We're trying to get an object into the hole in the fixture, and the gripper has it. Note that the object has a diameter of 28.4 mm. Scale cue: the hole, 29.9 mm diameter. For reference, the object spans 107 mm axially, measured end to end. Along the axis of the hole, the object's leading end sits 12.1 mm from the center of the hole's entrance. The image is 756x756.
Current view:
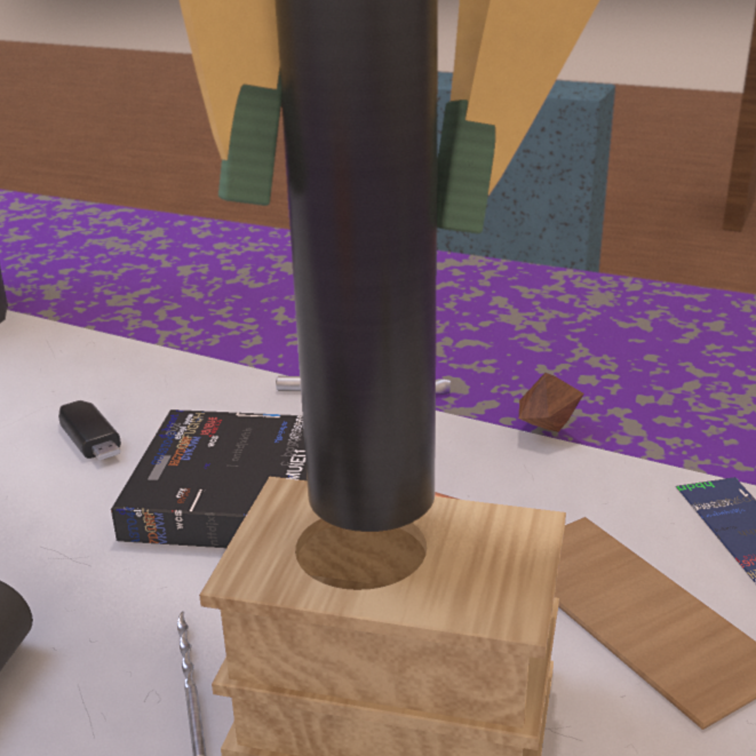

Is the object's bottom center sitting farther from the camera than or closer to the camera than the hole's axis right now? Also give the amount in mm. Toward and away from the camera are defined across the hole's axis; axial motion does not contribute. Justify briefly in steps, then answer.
Bottom at [371, 493], hole at [361, 547]
Gap along the axis ≈ 12.1 mm
Pushed straight in, it lands at [372, 537]
Its miss has a component of 9.4 px farther from the camera
Scale that way ≈ 2.67 px/mm
Offset = 9.4 / 2.67 = 3.5 mm
Final answer: 3.5 mm farther
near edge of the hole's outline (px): [362, 589]
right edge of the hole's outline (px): [426, 544]
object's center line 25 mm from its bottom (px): [368, 396]
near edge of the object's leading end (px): [373, 531]
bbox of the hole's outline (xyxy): [295, 509, 426, 589]
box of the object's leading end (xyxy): [308, 459, 434, 531]
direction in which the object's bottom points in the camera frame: [0.03, 0.87, 0.50]
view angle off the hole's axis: 53°
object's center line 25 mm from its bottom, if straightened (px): [368, 396]
